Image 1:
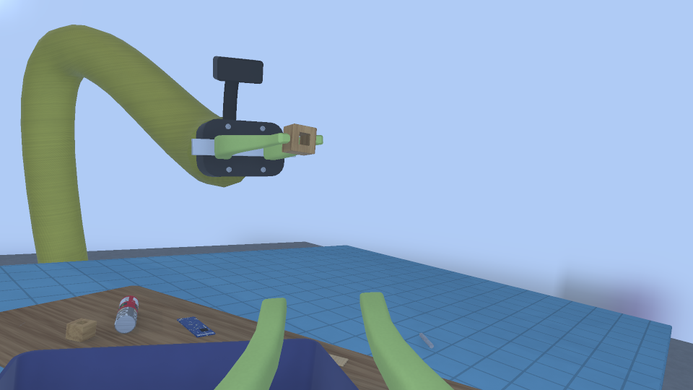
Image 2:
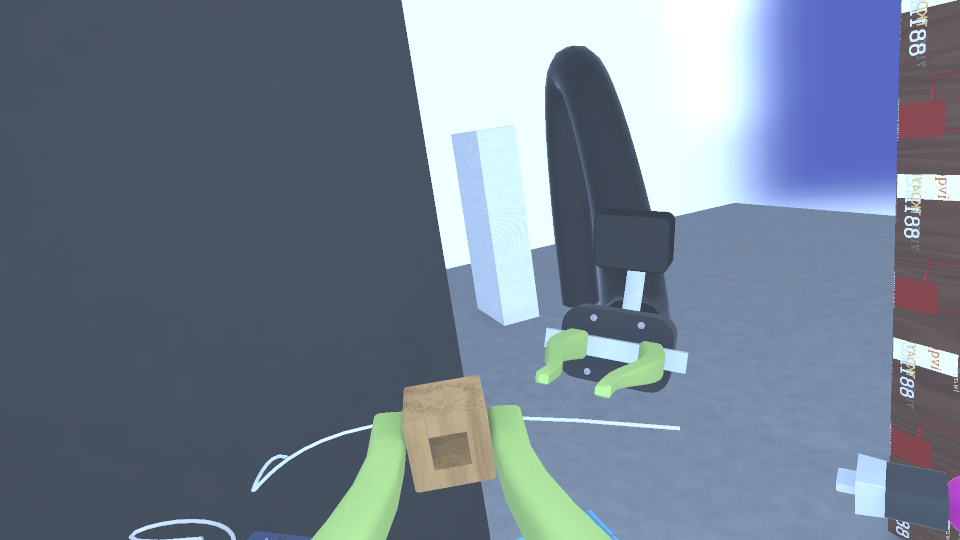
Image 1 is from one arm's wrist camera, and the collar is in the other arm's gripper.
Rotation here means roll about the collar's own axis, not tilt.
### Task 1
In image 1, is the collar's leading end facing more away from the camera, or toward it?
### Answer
toward

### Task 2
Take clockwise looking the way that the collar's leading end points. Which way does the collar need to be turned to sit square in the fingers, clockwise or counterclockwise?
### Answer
clockwise
